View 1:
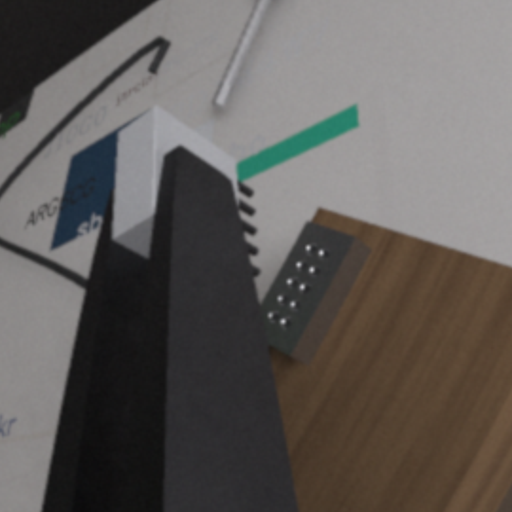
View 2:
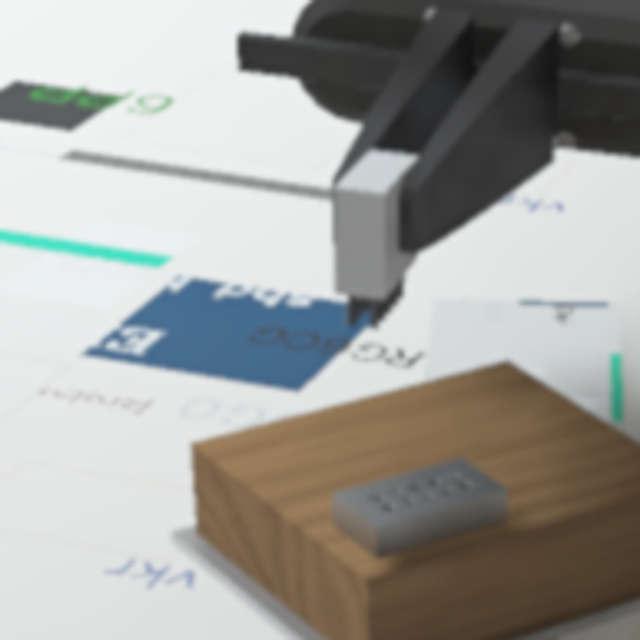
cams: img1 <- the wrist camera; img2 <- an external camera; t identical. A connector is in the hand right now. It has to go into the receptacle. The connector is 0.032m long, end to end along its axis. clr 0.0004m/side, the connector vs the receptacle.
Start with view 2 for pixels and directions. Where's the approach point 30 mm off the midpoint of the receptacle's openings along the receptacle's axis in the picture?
[417, 368]

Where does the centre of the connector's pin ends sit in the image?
[376, 311]

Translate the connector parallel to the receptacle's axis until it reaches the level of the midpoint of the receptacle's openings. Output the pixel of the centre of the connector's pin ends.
[381, 464]

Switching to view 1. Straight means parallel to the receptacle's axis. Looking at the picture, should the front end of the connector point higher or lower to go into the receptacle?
lower

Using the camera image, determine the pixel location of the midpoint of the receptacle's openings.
[299, 285]

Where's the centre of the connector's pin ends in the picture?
[244, 236]

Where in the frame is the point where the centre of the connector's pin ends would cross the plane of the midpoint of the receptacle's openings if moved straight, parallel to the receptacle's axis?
[342, 303]

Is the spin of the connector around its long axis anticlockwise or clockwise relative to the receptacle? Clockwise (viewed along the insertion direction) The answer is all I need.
anticlockwise

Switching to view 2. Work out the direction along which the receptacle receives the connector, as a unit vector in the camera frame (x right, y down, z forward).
[-0.04, 0.84, 0.53]

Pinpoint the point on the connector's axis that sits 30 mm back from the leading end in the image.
[376, 179]

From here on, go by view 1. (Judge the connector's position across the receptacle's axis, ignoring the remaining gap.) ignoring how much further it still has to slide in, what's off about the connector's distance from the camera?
it's too close

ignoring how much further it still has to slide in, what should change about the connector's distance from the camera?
make it farther

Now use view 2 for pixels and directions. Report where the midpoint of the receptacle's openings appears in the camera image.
[420, 491]

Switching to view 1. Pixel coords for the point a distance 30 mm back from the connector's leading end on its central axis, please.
[141, 173]

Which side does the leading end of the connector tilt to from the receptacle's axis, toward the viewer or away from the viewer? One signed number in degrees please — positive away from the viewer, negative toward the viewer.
1

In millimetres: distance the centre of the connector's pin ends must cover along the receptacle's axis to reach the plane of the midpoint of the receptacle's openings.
37.6 mm

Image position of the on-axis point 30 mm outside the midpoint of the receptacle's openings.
[223, 235]

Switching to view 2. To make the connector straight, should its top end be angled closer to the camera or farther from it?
It should be angled closer to the camera.

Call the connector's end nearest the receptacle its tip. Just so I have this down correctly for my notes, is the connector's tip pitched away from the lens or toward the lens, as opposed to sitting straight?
Toward
